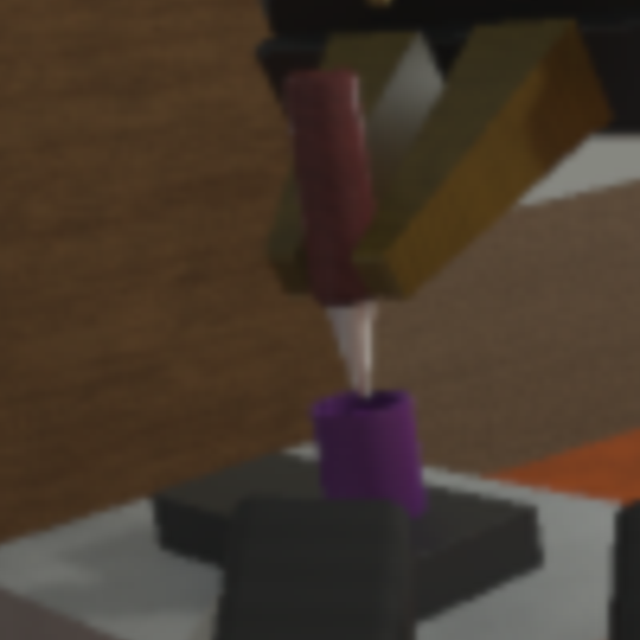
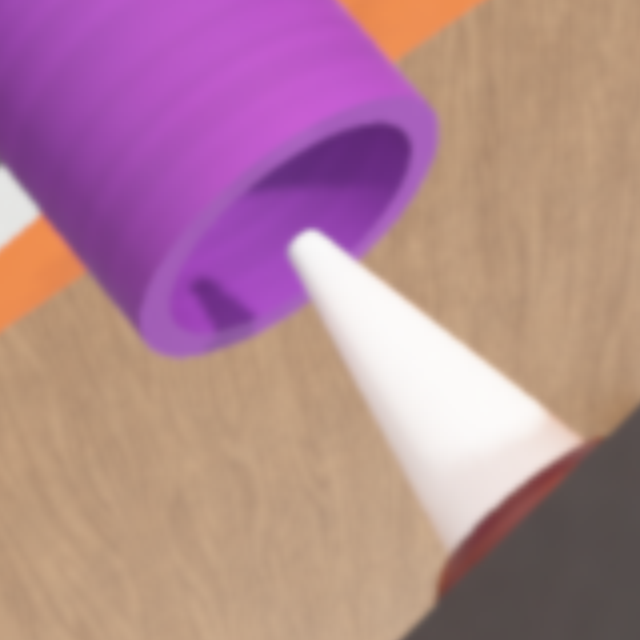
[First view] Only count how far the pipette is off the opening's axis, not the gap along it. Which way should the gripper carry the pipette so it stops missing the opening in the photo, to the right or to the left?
It should carry it to the left.
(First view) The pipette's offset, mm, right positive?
1 mm
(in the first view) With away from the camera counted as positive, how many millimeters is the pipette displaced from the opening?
1 mm
